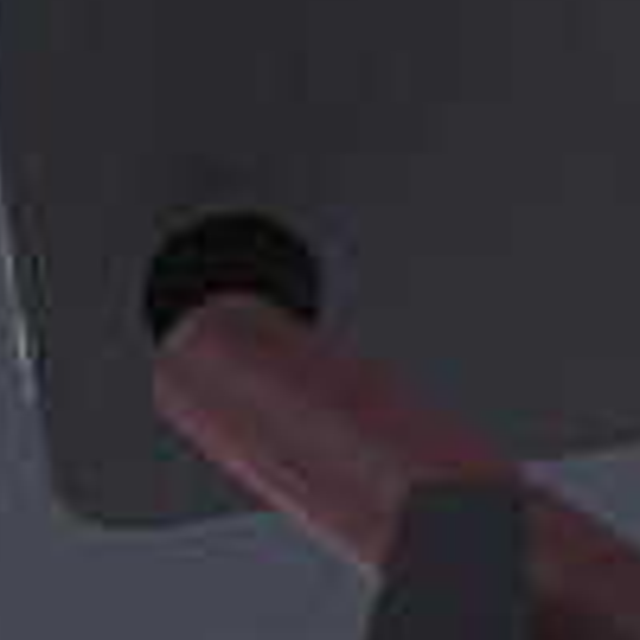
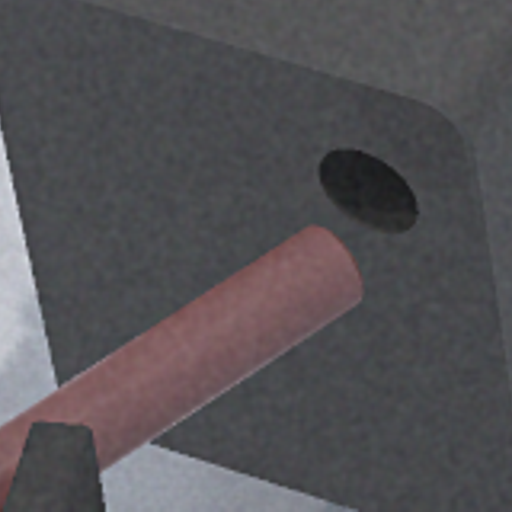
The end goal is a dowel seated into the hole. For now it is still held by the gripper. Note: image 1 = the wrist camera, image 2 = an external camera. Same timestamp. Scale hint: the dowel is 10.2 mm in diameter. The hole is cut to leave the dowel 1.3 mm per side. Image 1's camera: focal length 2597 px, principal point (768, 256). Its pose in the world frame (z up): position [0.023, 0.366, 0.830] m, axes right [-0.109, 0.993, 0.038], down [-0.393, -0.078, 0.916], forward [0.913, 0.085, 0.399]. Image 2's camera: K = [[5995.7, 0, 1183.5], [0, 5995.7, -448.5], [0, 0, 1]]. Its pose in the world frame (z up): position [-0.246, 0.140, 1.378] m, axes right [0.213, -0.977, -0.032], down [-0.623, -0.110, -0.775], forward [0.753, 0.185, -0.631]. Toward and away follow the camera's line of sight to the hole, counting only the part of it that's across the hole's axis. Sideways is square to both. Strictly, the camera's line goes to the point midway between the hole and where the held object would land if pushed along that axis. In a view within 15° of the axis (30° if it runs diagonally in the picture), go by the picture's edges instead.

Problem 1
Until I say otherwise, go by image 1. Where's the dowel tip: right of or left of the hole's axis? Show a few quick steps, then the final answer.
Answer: Tip at (218, 363), hole at (233, 296)
Gap along the axis ≈ 10.7 mm
Pushed straight in, it lands at (201, 301)
Its miss has a component of 32.5 px left
Scale that way ≈ 14.5 px/mm
Offset = 32.5 / 14.5 = 2.2 mm
Answer: Left
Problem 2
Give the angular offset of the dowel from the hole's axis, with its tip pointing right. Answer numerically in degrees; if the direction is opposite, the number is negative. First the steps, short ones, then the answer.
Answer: Tip at (218, 363)
30 mm back along its center line: (463, 536)
If it were straight, that would be at (279, 578)
The difference has a component of 190.3 px right
At about 17.66 px/mm, that's 190.3 / 17.66 = 10.8 mm
Its rear end leans asin(10.8 / 30) = 21° that way, so its tip points left
Answer: -21
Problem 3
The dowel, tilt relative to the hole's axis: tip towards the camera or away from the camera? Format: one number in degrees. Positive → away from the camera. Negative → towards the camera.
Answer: -4
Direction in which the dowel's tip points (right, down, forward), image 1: [-0.63, -0.31, 0.71]
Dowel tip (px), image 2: (338, 261)
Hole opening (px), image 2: (368, 191)
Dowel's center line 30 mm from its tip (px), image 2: (118, 405)
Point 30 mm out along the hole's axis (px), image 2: (230, 376)
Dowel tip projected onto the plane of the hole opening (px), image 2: (386, 197)
